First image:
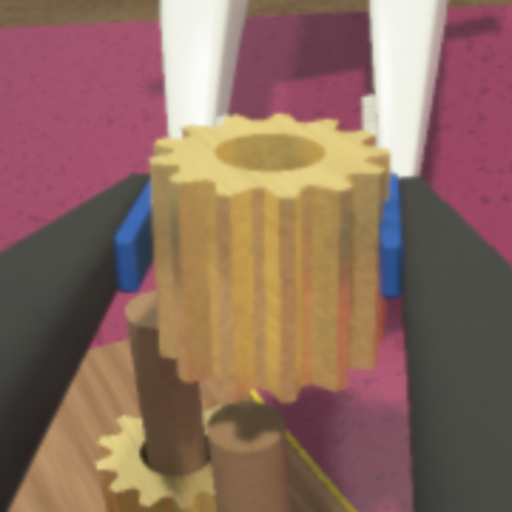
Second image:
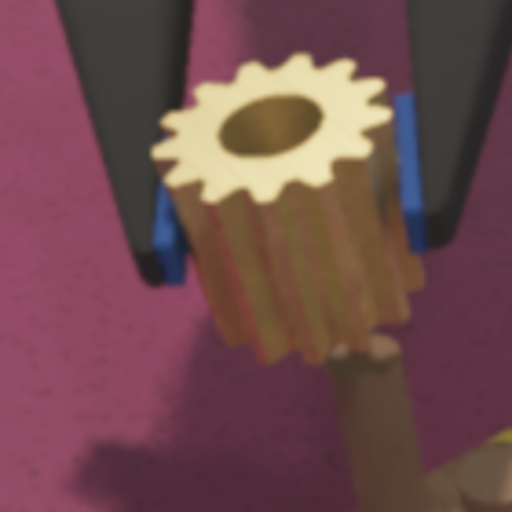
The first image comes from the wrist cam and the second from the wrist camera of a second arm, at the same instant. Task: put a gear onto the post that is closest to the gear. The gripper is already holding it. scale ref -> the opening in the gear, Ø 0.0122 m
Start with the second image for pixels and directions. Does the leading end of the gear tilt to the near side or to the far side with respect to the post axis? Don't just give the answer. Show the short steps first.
Leading end at [317, 290]
20 mm back along its center line: [278, 155]
If it were straight, that would be at [284, 144]
The difference has a component of 8.3 px to the near side
At about 4.36 px/mm, that's 8.3 / 4.36 = 1.9 mm
Its rear end leans asin(1.9 / 20) = 5° that way, so its leading end points to the far side
So: Far side
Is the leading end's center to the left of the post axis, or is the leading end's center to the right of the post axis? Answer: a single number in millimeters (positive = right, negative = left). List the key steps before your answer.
Leading end at [317, 290], post at [363, 357]
Gap along the axis ≈ 12.3 mm
Pushed straight on, it lands at [335, 369]
Its miss has a component of 30.2 px left
Scale that way ≈ 7.8 px/mm
Offset = 30.2 / 7.8 = 3.9 mm
So: -3.9
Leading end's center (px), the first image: [271, 340]
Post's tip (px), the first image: [245, 425]
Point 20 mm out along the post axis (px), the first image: [234, 294]
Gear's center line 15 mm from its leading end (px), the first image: [270, 226]
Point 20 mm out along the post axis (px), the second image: [335, 225]
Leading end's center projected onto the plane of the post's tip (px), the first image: [276, 418]
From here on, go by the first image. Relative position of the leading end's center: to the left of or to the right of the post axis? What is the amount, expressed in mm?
Right, 3.9 mm
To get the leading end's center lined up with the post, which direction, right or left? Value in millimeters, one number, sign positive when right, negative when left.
-3.9
